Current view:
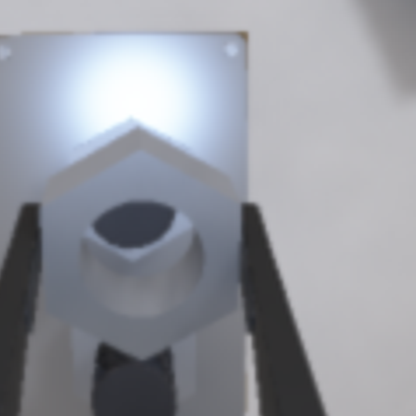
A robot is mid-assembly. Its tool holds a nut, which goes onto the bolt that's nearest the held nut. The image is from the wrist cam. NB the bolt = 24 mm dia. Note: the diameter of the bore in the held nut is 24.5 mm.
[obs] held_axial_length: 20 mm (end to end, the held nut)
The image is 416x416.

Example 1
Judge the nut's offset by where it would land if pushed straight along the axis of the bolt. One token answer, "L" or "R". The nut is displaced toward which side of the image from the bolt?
R

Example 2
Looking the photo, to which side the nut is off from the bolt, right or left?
Right

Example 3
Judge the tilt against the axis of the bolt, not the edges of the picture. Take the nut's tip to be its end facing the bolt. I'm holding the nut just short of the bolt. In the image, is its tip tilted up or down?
Up

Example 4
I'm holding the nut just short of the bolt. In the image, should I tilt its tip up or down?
Down
